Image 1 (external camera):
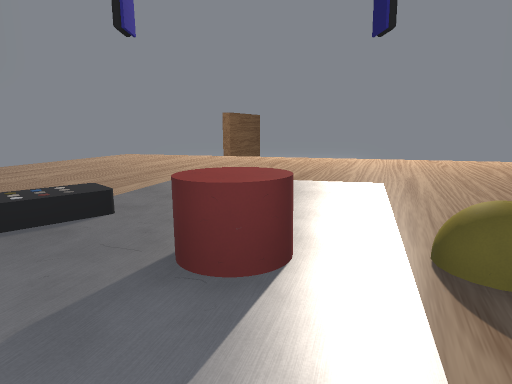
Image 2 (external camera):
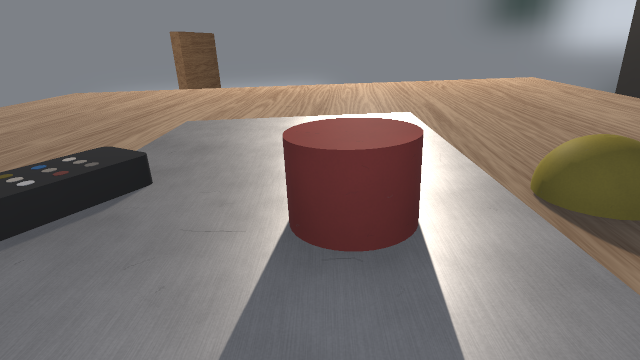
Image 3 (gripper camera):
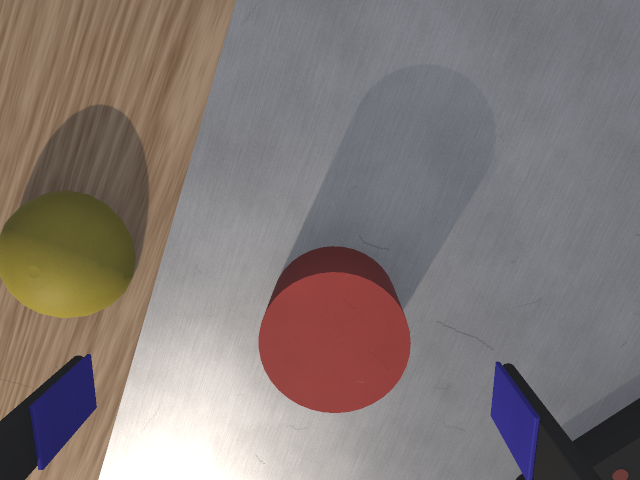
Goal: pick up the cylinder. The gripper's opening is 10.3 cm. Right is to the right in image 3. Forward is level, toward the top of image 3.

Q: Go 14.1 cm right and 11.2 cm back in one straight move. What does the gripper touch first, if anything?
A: Nothing
